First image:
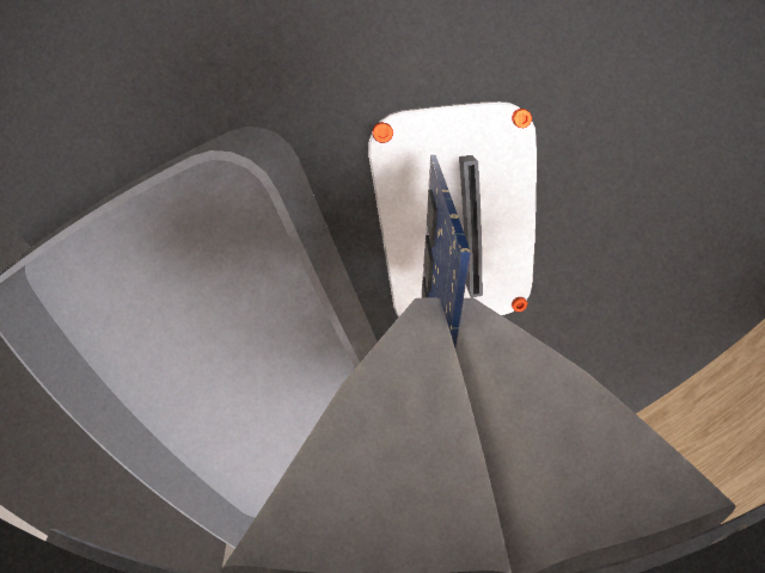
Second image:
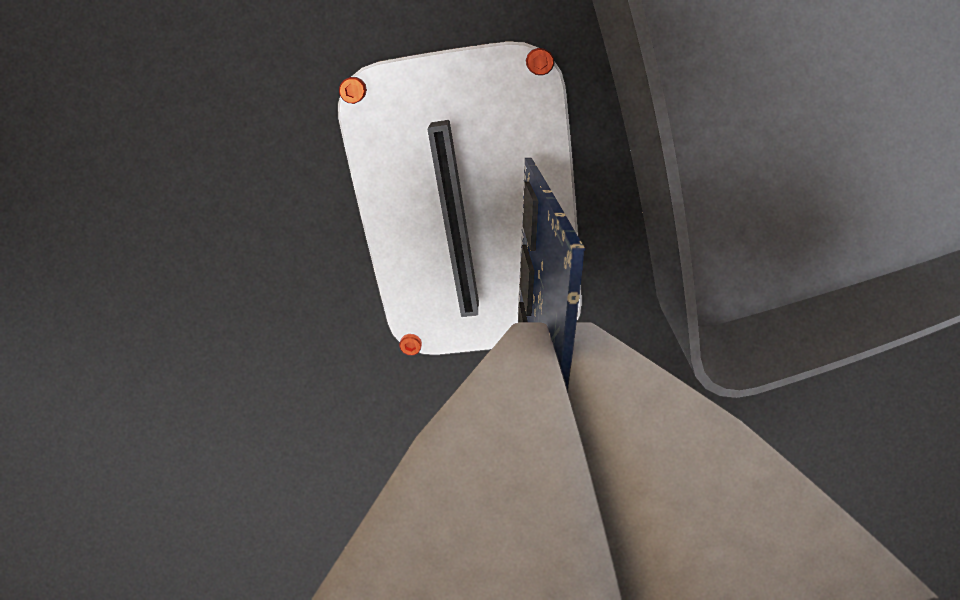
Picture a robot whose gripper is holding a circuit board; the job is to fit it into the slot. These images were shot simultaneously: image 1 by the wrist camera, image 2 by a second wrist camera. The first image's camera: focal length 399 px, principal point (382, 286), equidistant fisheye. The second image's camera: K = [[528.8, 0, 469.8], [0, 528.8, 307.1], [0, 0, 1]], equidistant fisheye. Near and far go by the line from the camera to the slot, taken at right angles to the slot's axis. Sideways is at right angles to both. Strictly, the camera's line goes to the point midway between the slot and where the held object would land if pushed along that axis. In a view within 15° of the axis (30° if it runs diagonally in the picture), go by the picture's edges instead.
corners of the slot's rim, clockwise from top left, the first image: (467, 165), (474, 164), (479, 293), (473, 294)

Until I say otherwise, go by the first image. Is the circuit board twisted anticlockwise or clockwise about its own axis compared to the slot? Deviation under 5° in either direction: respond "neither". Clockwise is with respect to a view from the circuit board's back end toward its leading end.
clockwise
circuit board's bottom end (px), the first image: (428, 228)
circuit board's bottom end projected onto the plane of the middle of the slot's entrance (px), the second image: (522, 246)
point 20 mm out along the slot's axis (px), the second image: (448, 263)
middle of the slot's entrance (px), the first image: (474, 234)
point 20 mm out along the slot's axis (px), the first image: (490, 264)
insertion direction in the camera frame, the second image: [0.03, -0.51, 0.86]
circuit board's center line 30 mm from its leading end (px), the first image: (438, 284)
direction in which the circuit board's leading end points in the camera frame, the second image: [-0.01, -0.47, 0.88]
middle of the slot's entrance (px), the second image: (454, 227)
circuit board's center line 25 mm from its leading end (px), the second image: (537, 305)
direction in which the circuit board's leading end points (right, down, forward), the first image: [0.01, -0.58, 0.81]
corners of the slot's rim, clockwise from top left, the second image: (433, 132), (442, 131), (473, 311), (465, 312)

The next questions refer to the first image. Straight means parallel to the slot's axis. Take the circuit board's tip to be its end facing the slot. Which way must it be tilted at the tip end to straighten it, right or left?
left

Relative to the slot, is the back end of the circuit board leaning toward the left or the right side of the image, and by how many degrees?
Toward the left side, 4 degrees

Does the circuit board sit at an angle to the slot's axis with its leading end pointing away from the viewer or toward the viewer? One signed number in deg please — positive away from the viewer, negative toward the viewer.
-1

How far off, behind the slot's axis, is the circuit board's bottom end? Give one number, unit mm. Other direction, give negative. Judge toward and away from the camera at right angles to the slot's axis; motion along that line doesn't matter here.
-11.6

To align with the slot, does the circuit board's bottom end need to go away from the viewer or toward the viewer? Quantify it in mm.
away, 11.6 mm
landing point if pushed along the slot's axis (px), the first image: (425, 221)
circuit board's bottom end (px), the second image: (523, 256)

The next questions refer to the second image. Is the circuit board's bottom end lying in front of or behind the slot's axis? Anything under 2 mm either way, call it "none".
behind

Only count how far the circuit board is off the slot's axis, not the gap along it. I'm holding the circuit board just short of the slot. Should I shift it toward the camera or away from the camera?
I should shift it toward the camera.
